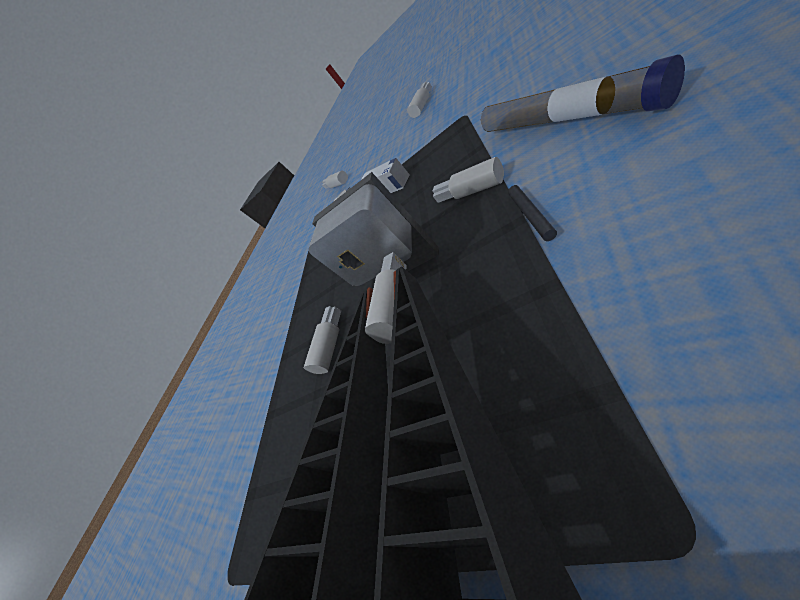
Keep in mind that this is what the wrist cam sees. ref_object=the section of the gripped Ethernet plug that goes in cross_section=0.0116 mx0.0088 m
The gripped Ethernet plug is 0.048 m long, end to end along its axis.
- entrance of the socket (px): [351, 260]
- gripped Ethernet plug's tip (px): [395, 261]
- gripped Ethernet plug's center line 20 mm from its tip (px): [391, 287]
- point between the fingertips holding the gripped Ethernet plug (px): [388, 285]
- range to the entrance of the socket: 17.8 cm
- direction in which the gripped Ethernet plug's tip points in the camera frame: [0.10, -0.76, 0.65]
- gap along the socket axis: 4.1 mm
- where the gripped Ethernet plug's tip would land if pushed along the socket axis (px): [395, 255]
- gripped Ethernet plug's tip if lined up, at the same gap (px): [350, 265]
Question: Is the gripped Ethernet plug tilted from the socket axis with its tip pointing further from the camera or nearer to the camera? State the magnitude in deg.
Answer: 0.9° further
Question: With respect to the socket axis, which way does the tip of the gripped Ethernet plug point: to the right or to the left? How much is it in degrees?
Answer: 4.2° right
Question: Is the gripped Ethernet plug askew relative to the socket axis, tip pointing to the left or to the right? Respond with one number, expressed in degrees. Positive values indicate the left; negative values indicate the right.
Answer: -4.2
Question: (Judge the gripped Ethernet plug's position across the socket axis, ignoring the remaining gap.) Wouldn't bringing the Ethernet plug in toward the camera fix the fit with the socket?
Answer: No
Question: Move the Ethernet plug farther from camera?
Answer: Yes
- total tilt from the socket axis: 4.3°
